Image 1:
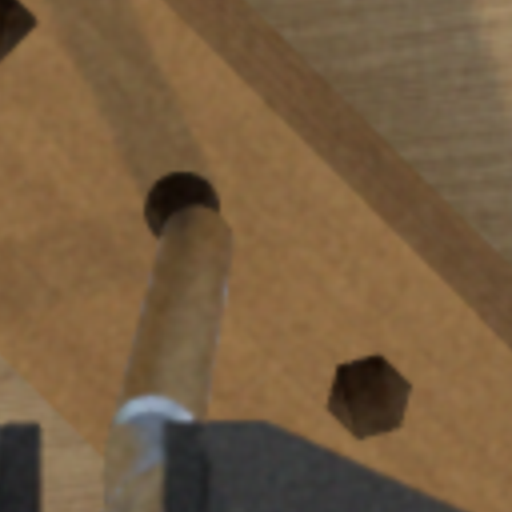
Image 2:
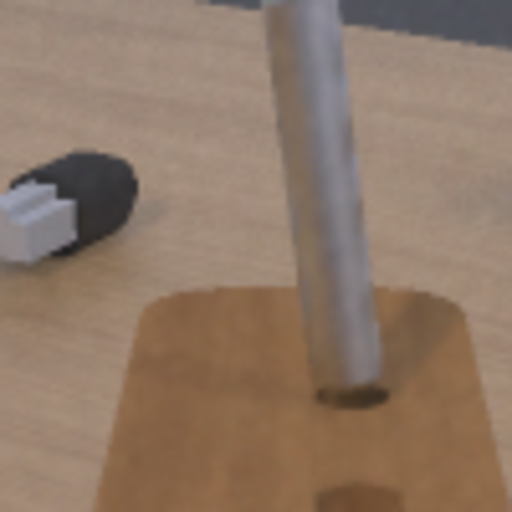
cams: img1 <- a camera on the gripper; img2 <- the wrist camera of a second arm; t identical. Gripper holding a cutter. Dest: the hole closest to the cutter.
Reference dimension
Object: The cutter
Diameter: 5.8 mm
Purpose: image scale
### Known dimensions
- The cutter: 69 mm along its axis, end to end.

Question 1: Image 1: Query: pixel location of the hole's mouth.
x=182, y=209

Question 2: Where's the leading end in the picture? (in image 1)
x=198, y=239

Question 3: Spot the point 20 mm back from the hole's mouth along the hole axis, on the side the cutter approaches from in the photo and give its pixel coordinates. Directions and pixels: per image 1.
x=197, y=314

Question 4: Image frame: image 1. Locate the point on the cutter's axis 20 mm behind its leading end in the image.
x=172, y=360

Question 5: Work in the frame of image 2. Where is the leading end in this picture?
x=348, y=382

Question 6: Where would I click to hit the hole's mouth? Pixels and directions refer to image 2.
x=352, y=396

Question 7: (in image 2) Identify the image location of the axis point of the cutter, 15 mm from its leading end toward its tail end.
x=324, y=197

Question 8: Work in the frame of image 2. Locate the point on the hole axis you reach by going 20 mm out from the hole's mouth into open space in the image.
x=354, y=154

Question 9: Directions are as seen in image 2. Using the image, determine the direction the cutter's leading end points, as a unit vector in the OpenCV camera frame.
[0.10, 0.97, 0.20]

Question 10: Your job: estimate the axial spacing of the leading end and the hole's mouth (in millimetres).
1.9

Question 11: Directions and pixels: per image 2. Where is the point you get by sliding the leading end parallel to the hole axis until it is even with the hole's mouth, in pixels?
x=347, y=405

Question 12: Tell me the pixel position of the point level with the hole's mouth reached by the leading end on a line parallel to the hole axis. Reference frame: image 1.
x=196, y=230

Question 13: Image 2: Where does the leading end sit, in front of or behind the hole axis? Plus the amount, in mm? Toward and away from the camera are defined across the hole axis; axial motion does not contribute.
2.0 mm in front

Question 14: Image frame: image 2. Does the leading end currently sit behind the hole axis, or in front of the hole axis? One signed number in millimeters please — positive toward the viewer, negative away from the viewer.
2.0

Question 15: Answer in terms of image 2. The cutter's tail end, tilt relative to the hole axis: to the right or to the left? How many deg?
8° left

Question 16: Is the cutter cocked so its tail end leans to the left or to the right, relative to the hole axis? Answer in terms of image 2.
left

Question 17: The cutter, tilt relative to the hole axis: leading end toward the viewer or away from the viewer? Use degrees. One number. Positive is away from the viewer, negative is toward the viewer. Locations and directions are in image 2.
-4

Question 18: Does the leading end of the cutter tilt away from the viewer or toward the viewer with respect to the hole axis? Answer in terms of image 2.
toward
